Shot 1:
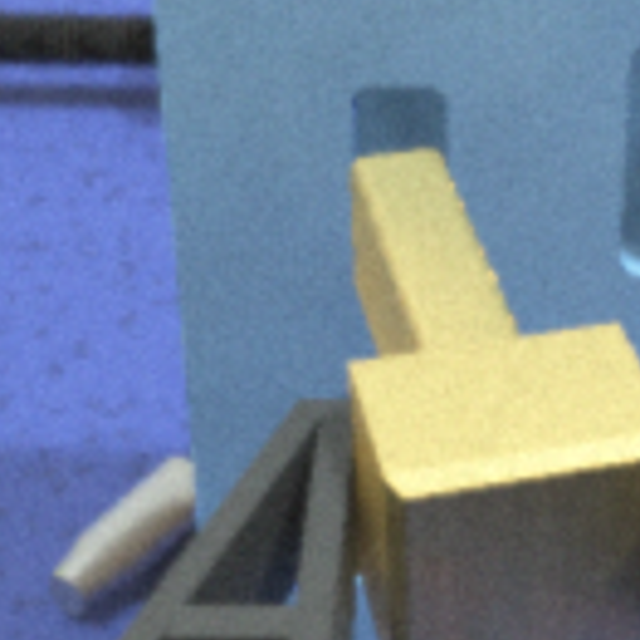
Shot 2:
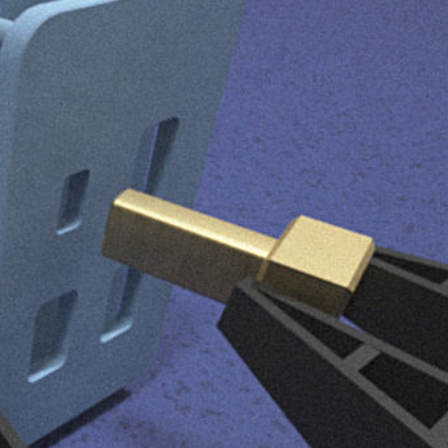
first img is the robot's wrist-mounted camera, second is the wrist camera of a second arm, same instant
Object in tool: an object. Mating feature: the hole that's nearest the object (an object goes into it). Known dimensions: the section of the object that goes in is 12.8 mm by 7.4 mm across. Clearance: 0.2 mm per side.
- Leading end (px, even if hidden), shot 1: [395, 217]
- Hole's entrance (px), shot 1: [400, 157]
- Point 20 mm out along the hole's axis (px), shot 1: [388, 284]
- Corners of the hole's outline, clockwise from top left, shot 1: [352, 85], [447, 86], [447, 227], [356, 226]
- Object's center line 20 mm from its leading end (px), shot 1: [453, 366]
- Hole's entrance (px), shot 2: [73, 202]
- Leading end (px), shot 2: [111, 221]
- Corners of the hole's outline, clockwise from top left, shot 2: [64, 177], [90, 167], [81, 224], [55, 236]
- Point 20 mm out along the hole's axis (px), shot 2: [155, 241]
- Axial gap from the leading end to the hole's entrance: 9.8 mm
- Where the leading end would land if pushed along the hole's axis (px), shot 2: [73, 202]
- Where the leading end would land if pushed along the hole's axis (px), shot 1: [401, 159]
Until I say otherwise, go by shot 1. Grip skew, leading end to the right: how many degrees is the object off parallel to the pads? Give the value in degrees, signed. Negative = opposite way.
-14.5
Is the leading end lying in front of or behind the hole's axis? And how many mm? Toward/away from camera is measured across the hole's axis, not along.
0.1 mm behind
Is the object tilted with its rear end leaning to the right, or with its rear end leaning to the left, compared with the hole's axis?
Right
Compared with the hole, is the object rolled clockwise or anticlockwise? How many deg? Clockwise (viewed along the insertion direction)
0.9° anticlockwise
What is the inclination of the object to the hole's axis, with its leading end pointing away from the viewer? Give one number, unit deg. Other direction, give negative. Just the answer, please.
-1.6
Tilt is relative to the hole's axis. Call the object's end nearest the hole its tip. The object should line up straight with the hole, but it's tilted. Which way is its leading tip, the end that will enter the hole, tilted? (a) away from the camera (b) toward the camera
b
